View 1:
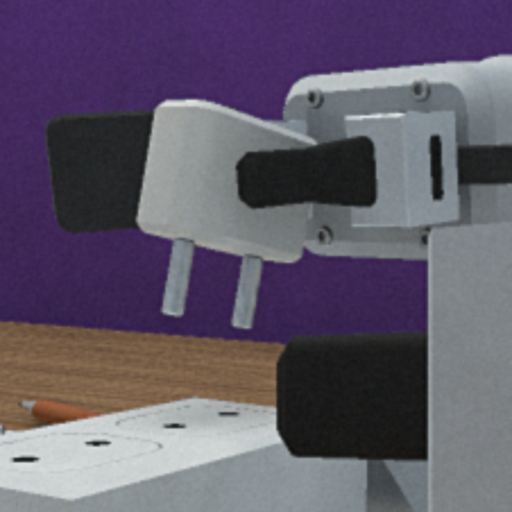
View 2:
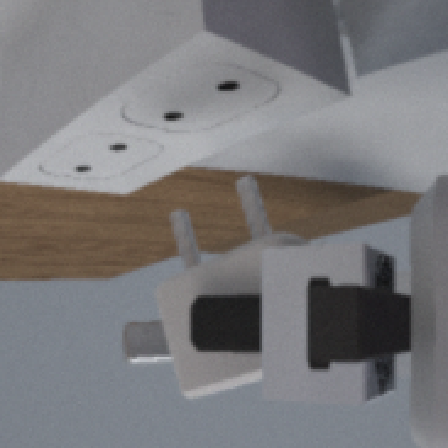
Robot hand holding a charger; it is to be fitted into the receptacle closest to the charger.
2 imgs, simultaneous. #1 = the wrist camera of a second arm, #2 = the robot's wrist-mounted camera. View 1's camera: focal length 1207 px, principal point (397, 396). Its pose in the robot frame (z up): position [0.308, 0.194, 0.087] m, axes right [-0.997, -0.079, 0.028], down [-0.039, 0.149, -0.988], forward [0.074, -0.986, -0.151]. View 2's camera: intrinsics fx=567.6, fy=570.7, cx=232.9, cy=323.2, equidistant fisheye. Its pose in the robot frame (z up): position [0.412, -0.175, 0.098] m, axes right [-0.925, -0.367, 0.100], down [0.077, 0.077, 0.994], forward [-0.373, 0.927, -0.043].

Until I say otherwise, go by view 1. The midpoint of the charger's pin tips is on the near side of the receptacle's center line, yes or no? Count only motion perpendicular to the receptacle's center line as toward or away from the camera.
yes
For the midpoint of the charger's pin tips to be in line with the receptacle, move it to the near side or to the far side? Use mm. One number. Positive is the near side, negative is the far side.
-4.5
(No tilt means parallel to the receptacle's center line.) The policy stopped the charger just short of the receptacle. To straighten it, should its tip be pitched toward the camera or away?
Its tip should be pitched away from the camera.
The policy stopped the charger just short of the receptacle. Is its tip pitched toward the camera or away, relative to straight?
Its tip is pitched toward the camera.
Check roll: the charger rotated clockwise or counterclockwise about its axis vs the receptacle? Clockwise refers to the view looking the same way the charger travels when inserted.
clockwise
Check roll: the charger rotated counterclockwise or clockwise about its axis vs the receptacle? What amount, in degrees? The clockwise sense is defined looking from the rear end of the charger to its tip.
clockwise, 13.7 degrees
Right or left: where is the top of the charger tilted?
right
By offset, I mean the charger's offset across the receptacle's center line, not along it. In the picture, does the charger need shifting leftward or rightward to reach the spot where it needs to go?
It needs shifting leftward.
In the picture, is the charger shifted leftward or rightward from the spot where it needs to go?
It's shifted rightward.
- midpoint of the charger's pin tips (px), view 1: (207, 321)
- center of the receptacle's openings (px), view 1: (202, 420)
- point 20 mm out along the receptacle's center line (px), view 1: (202, 328)
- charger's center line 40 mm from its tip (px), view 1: (239, 133)
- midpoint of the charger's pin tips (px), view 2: (210, 196)
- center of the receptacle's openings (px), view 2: (199, 101)
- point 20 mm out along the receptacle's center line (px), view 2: (206, 183)
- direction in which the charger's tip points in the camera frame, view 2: [-0.27, -0.96, 0.12]
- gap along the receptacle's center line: 21.9 mm
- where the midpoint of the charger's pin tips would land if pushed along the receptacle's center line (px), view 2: (202, 109)
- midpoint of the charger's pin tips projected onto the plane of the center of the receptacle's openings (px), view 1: (207, 423)
